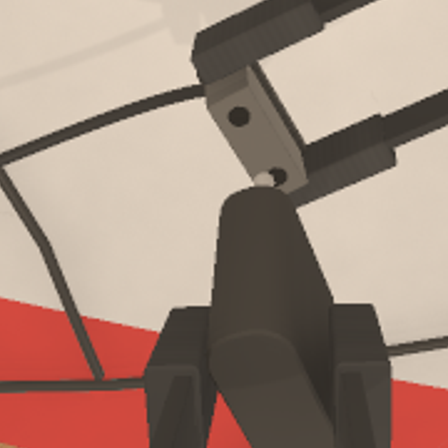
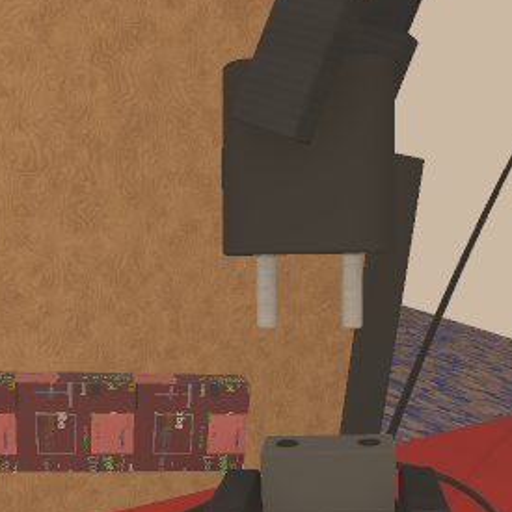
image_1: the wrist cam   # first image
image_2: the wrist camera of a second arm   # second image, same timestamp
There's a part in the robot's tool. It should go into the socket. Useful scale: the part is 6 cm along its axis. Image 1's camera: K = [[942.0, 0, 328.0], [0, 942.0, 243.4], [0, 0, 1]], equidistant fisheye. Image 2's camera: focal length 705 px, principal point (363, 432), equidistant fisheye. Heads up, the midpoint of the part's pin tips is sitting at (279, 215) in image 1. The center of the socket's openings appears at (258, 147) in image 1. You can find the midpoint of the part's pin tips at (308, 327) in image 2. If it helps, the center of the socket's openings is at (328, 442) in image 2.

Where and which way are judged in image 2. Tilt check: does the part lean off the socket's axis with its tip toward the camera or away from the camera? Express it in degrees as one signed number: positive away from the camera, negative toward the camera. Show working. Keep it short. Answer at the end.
If it were straight, the part would be seen about 79° from end-on
It's seen about 85° from end-on
Its back end leans 85 - 79 = 6° away from the camera, so its tip points toward the camera
Answer: -6

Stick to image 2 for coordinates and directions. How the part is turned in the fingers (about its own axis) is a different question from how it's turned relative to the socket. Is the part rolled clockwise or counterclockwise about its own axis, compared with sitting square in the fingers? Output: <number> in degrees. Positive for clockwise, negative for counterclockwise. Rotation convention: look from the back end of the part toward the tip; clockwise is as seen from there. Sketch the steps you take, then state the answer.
Across its tip, its midline runs from (257, 328) to (361, 328)
Square in the fingers, that would run from (264, 326) to (356, 329)
So it's rolled about 18° counterclockwise
Answer: -18

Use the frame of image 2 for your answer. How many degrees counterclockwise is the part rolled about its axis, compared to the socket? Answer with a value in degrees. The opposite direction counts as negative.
-8
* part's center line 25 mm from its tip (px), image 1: (278, 286)
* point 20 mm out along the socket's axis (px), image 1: (264, 188)
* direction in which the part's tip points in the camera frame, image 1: [-0.04, -0.58, 0.81]
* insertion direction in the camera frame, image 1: [-0.13, -0.55, 0.83]
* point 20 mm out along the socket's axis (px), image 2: (325, 358)
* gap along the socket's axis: 27.4 mm
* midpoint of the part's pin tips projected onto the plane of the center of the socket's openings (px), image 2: (312, 444)
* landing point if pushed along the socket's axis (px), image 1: (269, 156)

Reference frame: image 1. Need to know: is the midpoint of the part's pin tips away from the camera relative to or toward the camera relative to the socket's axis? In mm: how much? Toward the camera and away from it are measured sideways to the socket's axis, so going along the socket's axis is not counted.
away, 2.9 mm
